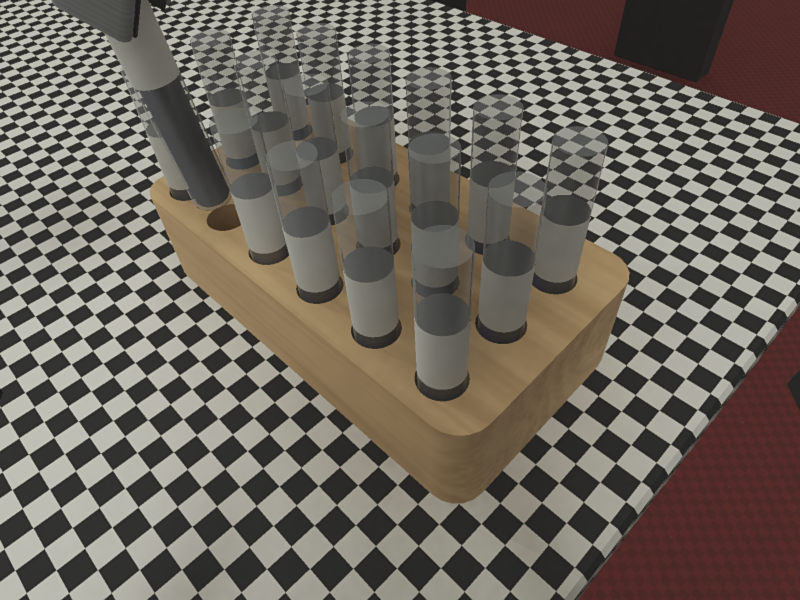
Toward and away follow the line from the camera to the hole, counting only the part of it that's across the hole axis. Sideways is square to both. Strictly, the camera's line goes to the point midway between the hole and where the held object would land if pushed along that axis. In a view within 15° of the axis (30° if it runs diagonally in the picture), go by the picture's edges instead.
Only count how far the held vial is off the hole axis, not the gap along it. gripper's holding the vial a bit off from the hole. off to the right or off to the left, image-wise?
to the left
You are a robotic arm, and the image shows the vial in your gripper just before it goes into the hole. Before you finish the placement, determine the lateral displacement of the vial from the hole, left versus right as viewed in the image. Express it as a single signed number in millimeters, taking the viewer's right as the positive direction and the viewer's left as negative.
-2.4 mm
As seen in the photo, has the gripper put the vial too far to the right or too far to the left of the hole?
It has put it too far to the left.
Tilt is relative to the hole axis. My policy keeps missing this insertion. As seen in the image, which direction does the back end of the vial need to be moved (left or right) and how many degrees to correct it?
Right, 5 degrees
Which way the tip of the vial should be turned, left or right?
It should be turned to the left.
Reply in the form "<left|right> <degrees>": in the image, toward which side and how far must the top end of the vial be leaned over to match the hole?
right 5
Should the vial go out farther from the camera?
Yes
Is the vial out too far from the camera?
No
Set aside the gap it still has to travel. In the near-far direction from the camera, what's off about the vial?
It's too near the camera.
